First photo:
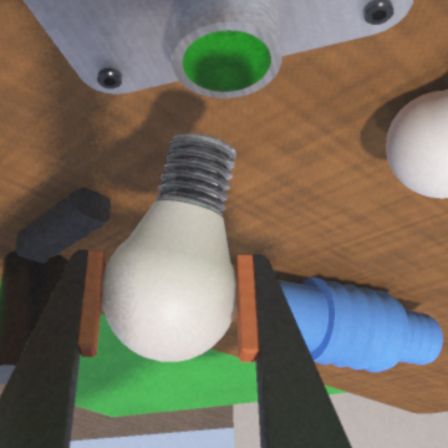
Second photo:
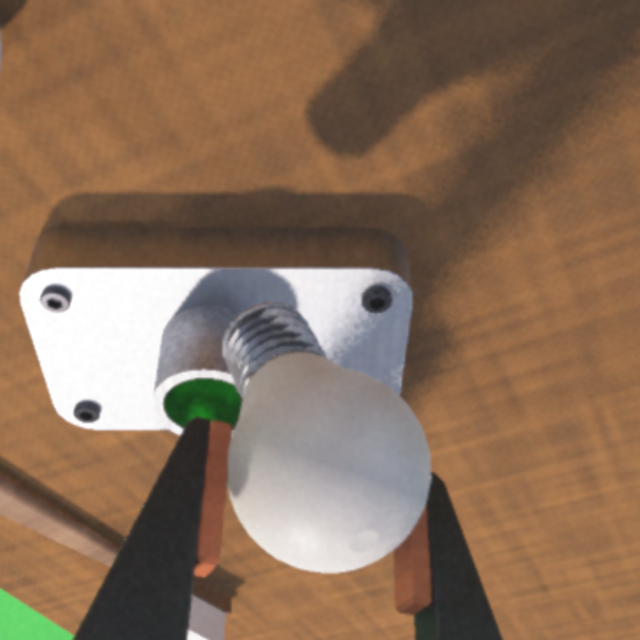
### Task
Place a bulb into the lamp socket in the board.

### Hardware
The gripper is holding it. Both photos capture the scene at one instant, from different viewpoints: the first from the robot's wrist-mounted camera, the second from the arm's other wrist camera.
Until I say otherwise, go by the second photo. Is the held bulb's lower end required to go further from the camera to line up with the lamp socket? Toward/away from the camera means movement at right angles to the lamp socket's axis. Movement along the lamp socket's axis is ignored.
Yes
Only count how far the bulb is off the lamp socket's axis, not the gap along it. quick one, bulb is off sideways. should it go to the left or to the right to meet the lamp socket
to the left
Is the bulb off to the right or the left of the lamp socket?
It's off to the right.
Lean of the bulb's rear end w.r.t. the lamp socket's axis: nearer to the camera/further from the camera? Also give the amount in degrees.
Nearer, 12°
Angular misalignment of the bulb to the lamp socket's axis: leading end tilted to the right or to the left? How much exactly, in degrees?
Left, 16°
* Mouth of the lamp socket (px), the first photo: (226, 62)
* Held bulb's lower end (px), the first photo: (204, 146)
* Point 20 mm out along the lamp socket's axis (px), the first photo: (229, 177)
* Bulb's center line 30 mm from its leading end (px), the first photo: (163, 318)
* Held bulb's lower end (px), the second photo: (265, 338)
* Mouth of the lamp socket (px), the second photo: (207, 407)
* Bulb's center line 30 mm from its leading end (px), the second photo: (341, 496)
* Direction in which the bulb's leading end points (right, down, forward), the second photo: [-0.30, -0.58, 0.76]
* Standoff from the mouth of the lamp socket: 2.0 mm
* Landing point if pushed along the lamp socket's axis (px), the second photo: (265, 327)
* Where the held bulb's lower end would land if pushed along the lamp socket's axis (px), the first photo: (204, 136)
